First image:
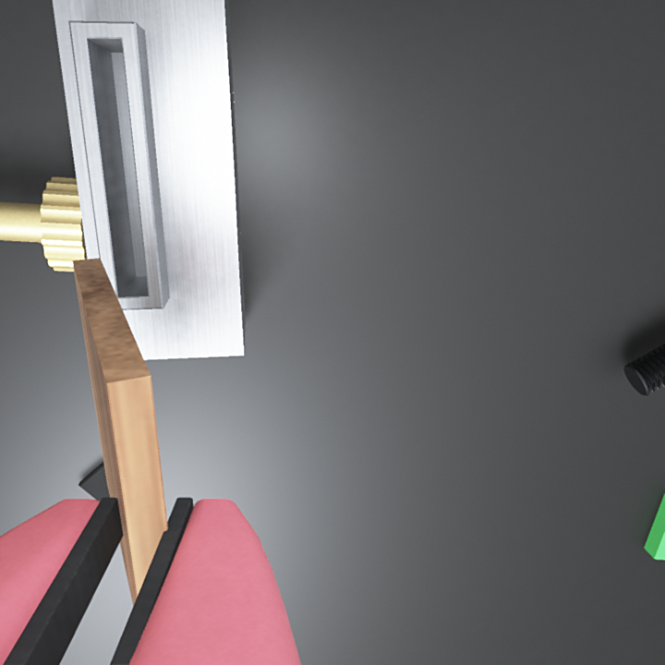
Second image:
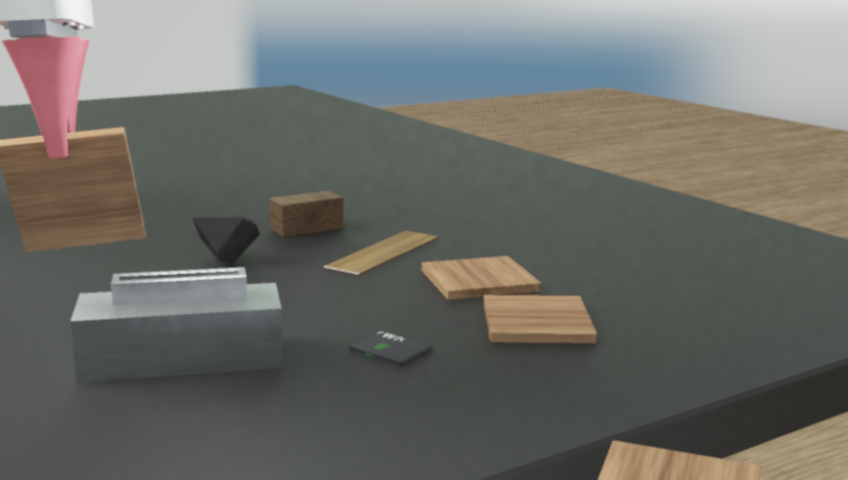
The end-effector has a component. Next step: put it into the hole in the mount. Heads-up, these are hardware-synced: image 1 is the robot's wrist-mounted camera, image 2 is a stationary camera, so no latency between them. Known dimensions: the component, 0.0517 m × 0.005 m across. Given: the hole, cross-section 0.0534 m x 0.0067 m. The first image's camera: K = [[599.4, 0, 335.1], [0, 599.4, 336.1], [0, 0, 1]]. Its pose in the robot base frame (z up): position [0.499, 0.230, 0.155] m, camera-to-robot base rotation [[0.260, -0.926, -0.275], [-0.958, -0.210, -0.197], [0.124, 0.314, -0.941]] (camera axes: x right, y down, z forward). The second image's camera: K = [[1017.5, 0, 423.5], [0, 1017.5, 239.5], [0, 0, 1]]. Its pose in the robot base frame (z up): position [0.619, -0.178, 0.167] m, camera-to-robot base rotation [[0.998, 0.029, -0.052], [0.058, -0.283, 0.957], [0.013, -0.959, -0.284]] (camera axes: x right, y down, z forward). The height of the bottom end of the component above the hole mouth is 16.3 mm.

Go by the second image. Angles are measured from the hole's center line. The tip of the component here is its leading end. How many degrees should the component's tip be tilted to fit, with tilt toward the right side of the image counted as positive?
-6°

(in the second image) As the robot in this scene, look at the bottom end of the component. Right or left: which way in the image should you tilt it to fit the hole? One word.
left

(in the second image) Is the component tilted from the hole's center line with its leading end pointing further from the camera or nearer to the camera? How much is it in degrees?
18 degrees further
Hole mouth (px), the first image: [119, 176]
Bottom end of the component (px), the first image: [103, 378]
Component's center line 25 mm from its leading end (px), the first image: [120, 439]
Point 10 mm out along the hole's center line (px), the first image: [108, 179]
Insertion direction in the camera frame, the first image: [-0.12, -0.31, 0.94]
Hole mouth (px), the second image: [179, 274]
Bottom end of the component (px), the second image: [86, 242]
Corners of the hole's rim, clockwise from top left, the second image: [119, 275], [238, 269], [239, 273], [118, 280]
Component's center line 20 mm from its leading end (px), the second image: [77, 205]
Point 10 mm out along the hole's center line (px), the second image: [178, 253]
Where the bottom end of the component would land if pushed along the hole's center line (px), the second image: [89, 276]
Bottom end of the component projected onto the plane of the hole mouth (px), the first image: [120, 352]

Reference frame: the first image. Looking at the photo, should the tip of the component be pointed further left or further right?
It should be pointed further right.

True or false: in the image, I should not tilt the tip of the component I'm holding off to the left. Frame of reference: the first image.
True
